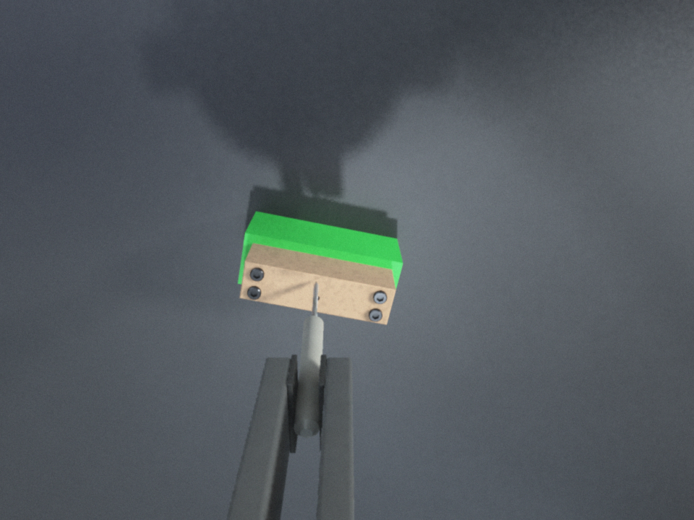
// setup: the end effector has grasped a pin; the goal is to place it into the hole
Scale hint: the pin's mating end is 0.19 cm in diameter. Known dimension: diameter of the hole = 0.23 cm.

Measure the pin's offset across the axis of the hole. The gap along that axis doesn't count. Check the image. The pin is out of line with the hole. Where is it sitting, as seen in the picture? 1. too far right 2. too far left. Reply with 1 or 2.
2

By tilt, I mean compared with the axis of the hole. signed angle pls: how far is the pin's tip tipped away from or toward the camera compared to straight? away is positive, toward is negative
-6°

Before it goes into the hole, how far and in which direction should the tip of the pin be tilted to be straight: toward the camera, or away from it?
6° away from the camera

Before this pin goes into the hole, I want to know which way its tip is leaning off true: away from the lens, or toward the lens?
Toward the lens

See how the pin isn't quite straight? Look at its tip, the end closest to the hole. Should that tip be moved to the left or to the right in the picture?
Right

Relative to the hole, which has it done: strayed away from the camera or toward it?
toward
